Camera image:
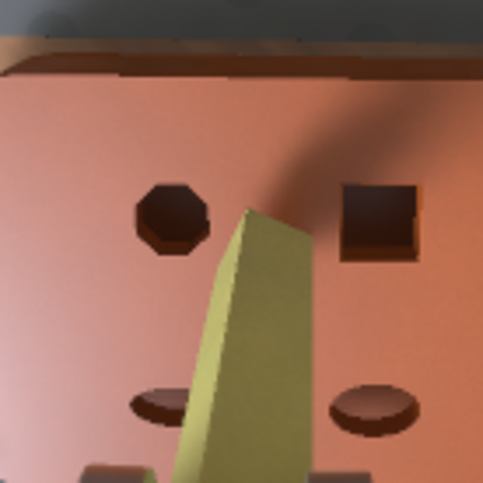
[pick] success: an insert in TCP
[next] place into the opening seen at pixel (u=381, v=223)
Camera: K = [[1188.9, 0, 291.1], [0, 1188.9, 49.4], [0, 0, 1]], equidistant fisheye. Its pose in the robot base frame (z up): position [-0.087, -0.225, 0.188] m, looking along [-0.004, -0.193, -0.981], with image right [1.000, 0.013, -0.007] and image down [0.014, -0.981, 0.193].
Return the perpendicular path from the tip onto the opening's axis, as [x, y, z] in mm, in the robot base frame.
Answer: [16.3, 2.3, -0.2]
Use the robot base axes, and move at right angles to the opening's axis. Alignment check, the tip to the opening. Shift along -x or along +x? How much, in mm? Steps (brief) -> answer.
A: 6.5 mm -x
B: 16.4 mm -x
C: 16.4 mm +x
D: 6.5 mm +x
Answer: Move right ≈ 16.5 mm, along [1.00, 0.09, -0.01]
Move farther from the camera ≈ -0.8 mm, along [0.10, -0.99, 0.08]
x: 16.5 × 1.0 + -0.8 × 0.1 = 16.4 mm
So: C
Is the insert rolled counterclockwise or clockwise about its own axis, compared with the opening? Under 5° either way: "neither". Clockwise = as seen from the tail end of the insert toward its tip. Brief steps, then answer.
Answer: Across its tip, its midline runs from (235, 238) to (295, 265)
Matched to the opening, that would run from (232, 251) to (298, 252)
So it's rolled about 24° clockwise
So: clockwise
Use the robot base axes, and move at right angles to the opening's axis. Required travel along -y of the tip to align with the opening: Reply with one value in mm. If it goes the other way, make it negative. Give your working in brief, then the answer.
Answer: Move right ≈ 16.5 mm, along [1.00, 0.09, -0.01]
Move farther from the camera ≈ -0.8 mm, along [0.10, -0.99, 0.08]
y: 16.5 × 0.09 + -0.8 × -0.99 = 2.3 mm
So: -2.3
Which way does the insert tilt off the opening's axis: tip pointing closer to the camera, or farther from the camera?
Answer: closer
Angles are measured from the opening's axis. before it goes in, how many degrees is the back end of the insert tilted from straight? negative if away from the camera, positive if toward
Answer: -4°
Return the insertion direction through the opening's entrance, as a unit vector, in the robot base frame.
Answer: [0.00, -0.08, -1.00]
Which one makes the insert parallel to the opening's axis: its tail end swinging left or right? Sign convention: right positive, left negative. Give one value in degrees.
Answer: 1
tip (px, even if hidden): (265, 251)
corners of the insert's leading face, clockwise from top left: (248, 210), (309, 237), (281, 292), (221, 266)
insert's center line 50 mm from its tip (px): (245, 427)
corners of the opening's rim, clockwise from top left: (343, 184), (421, 185), (419, 261), (341, 260)
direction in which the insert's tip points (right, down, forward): [0.02, -0.18, 0.98]
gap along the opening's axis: 7.2 mm
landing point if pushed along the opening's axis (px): (266, 237)
